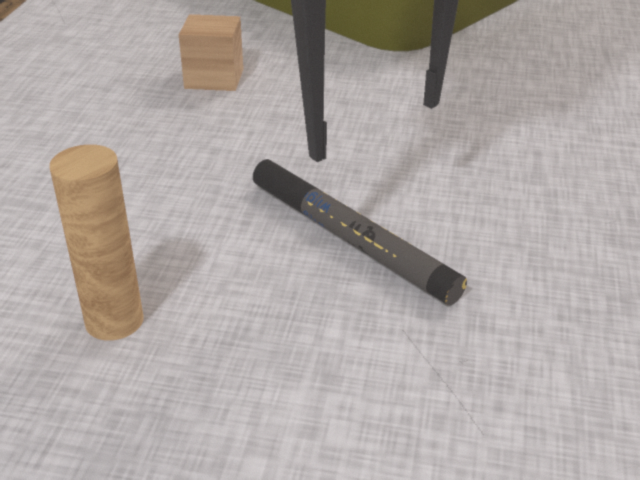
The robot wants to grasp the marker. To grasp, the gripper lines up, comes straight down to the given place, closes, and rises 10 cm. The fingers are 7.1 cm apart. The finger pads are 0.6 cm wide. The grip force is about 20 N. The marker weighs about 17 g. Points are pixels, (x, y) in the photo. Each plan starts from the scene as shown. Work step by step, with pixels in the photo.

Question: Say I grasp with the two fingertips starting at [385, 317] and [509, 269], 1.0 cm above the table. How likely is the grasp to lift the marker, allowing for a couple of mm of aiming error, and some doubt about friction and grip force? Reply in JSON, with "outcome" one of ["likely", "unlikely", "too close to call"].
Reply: Way in: clear.
The fingers overlap it by 0.6 cm from their tips.
They meet a corner or a slope.
That's too steep for friction to hold.
Answer: {"outcome": "unlikely"}

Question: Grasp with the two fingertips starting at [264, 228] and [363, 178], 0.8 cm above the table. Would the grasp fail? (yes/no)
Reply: Way in: clear.
The fingers overlap it by 0.8 cm from their tips.
Width at the pads: 1.5 cm
Once gripped, the pads press on it about 5° from head-on.
Weight: about 17 g
Center of mass: [350, 225], 2.9 cm horizontally from the middle of where it's gripped
The pads can hold that.
Answer: no
